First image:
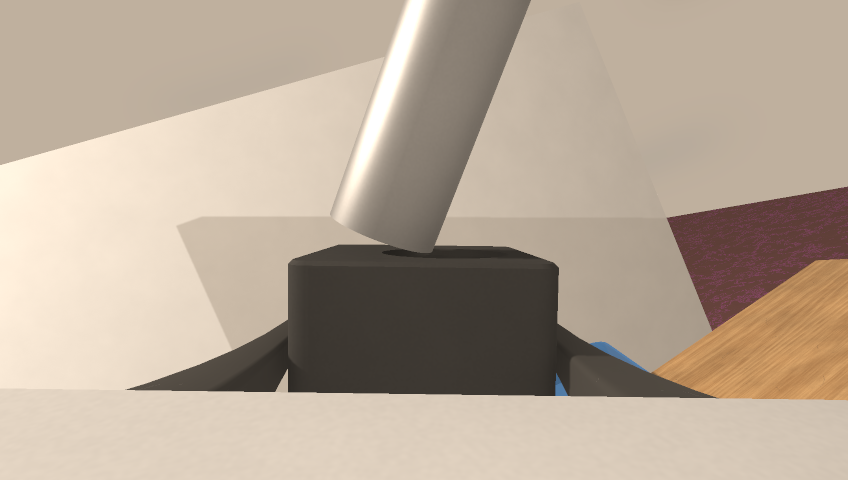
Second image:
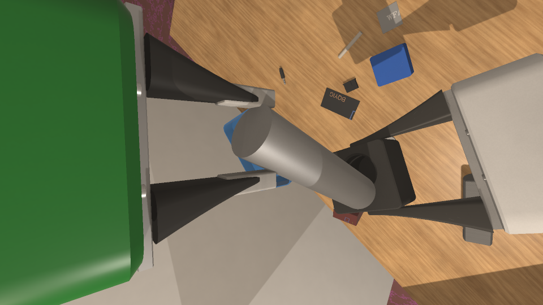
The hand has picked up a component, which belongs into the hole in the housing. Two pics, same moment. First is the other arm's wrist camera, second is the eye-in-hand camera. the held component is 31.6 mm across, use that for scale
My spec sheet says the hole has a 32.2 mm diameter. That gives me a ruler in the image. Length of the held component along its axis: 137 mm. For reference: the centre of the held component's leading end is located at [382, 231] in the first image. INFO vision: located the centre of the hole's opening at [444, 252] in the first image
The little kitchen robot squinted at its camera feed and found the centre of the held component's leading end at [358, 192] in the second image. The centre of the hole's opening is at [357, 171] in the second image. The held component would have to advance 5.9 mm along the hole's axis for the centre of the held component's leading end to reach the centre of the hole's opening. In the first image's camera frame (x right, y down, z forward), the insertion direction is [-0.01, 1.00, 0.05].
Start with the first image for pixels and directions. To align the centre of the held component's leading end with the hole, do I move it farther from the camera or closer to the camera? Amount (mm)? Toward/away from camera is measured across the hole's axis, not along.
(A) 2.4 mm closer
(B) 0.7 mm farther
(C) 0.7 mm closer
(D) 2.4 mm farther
A
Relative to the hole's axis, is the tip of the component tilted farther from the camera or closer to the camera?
farther
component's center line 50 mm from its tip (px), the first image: [444, 63]
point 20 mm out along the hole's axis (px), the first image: [445, 183]
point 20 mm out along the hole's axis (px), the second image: [347, 173]
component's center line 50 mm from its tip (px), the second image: [331, 176]
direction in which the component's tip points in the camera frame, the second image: [0.67, 0.36, 0.65]
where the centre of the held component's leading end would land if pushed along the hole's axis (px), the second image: [360, 191]
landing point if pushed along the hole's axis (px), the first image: [382, 251]
